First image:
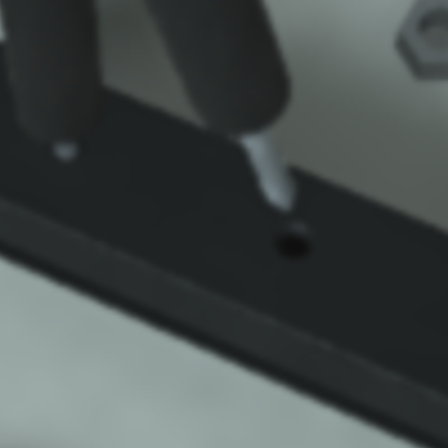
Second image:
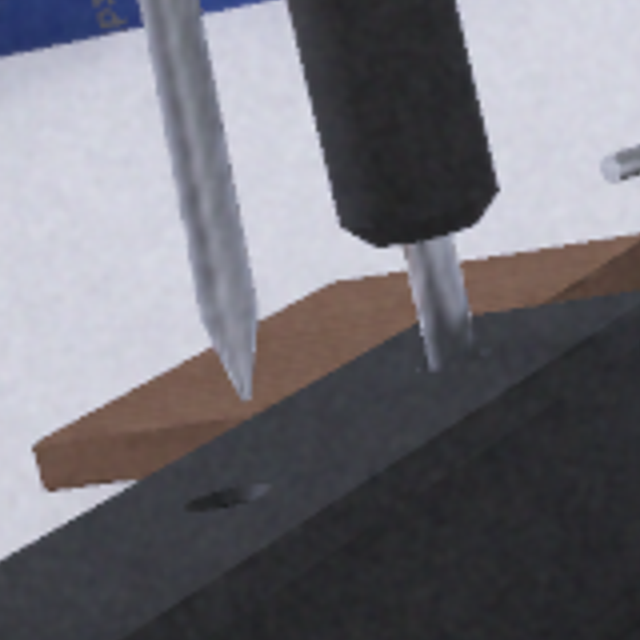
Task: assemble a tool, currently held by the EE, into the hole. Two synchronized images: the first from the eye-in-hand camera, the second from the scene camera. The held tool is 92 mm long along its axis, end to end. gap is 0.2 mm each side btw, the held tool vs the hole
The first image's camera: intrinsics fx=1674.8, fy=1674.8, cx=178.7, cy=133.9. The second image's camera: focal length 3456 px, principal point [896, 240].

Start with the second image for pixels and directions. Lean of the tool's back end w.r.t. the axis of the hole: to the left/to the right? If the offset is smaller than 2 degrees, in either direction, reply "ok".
right
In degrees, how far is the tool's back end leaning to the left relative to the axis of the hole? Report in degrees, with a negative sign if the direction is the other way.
-3
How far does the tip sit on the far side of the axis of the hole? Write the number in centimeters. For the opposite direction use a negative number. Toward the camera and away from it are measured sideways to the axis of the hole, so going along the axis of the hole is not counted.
+0.09
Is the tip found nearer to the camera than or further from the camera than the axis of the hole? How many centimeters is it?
further, 0.09 cm
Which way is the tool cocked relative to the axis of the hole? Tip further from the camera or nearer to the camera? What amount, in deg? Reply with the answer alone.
nearer, 13 degrees
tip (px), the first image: [288, 208]
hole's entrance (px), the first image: [294, 241]
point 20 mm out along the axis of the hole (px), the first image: [304, 186]
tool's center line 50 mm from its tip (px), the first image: [218, 33]
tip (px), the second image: [246, 400]
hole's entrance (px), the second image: [227, 497]
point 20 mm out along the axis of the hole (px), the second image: [156, 210]
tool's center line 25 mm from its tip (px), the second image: [176, 39]
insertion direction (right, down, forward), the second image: [0.20, 0.97, 0.16]
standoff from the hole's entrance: 0.60 cm
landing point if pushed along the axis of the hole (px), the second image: [266, 485]
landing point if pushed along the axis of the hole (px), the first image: [285, 224]
